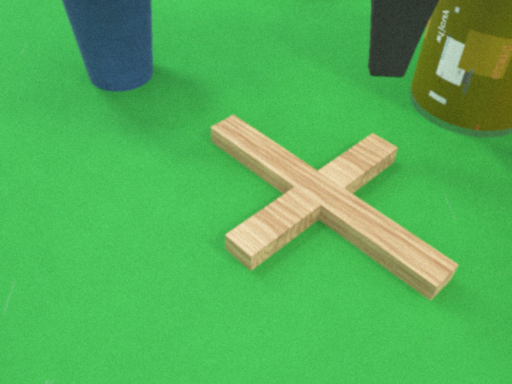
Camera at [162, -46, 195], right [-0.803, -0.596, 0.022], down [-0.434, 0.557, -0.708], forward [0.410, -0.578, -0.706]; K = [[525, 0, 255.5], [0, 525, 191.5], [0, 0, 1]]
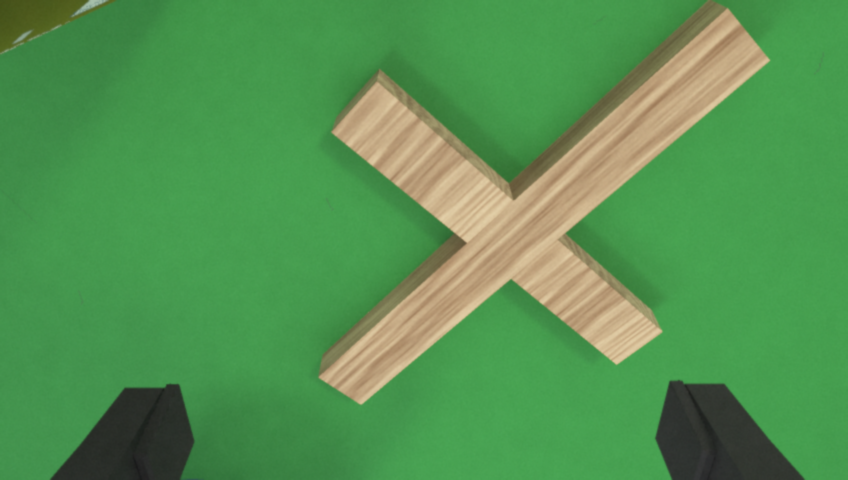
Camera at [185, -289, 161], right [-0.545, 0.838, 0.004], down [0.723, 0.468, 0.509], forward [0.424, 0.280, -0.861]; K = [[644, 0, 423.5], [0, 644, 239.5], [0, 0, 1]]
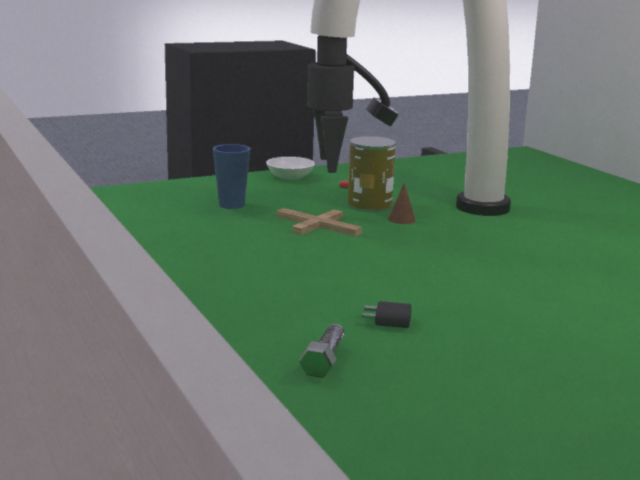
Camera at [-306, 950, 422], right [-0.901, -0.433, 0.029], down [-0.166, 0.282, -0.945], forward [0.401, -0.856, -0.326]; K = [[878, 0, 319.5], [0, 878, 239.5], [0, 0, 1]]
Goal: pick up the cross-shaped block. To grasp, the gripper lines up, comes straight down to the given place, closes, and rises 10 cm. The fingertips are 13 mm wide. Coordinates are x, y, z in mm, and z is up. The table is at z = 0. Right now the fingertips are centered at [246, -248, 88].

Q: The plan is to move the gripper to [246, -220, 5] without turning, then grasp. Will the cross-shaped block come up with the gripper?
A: Yes.
